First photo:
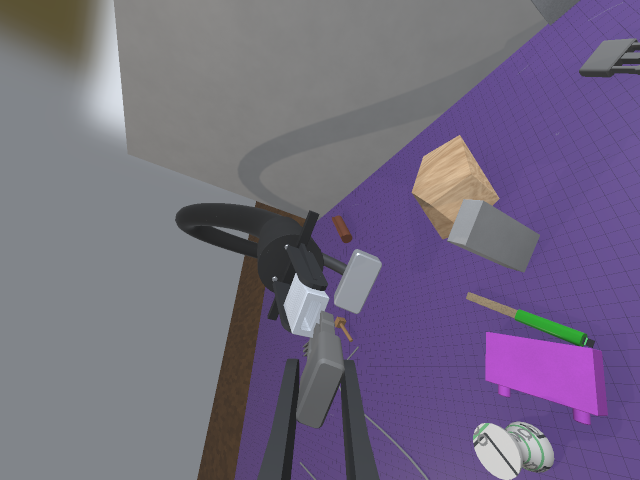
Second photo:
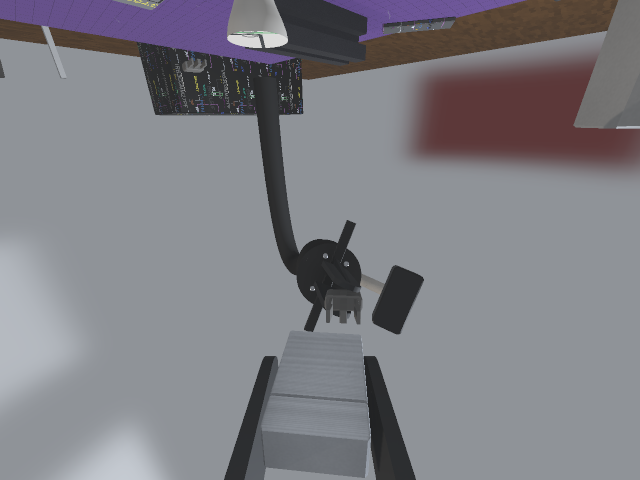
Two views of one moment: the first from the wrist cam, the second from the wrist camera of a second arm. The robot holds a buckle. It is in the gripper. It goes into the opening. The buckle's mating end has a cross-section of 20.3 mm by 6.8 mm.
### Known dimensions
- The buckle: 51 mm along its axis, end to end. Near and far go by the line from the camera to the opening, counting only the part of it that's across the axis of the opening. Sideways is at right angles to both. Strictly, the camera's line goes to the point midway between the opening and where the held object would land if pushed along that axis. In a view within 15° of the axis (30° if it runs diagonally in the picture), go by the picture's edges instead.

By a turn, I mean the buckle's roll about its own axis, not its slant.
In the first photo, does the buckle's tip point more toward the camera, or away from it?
Away
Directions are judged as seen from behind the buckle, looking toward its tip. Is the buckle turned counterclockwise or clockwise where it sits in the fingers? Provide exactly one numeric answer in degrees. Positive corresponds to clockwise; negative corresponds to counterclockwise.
+20
